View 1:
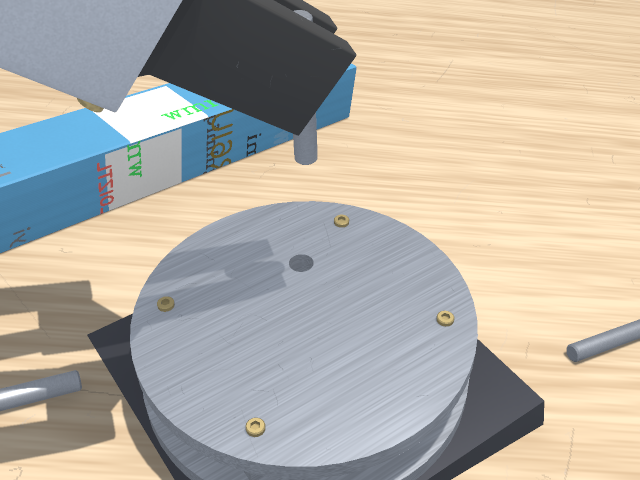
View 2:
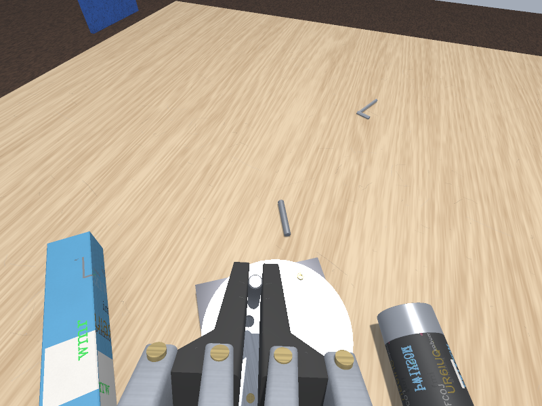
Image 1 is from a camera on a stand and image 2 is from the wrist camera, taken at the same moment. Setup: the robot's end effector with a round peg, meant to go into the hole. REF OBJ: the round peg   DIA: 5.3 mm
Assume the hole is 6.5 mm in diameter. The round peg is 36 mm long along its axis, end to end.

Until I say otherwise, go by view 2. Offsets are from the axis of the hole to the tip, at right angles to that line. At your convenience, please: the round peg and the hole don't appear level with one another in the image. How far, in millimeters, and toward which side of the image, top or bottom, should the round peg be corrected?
Toward the bottom, 1 mm

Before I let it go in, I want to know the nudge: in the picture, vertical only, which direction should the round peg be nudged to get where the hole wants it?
Down

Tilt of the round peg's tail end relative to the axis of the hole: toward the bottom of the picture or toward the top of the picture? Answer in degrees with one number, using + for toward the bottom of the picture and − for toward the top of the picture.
1

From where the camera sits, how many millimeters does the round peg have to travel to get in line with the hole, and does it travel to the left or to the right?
2 mm, to the left

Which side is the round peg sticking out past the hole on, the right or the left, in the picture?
right
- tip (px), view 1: [306, 159]
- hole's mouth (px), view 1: [301, 263]
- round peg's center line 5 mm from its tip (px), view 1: [305, 141]
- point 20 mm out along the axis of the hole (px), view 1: [299, 204]
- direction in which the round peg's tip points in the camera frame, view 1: [0.03, 0.72, 0.69]
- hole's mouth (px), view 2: [248, 321]
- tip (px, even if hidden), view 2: [253, 303]
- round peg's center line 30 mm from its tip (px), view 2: [255, 285]
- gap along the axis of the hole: 3.5 cm
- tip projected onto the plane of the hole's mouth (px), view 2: [252, 318]
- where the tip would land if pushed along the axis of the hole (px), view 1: [309, 266]

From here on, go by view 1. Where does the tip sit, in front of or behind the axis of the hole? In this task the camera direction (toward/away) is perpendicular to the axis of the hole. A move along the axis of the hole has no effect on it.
in front

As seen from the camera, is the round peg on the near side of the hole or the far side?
near
